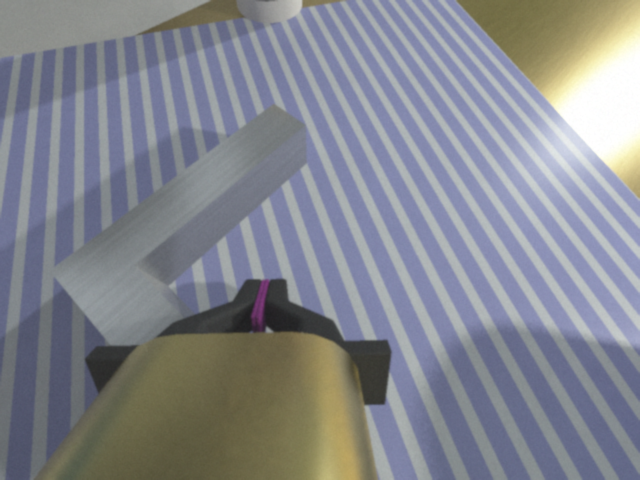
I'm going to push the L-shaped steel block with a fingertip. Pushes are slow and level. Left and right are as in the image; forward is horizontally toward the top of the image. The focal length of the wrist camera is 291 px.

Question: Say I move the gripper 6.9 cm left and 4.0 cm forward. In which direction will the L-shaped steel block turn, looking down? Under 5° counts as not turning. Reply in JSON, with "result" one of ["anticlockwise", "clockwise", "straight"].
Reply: {"result": "clockwise"}

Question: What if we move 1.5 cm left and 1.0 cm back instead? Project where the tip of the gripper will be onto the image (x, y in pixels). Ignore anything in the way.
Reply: [229, 315]
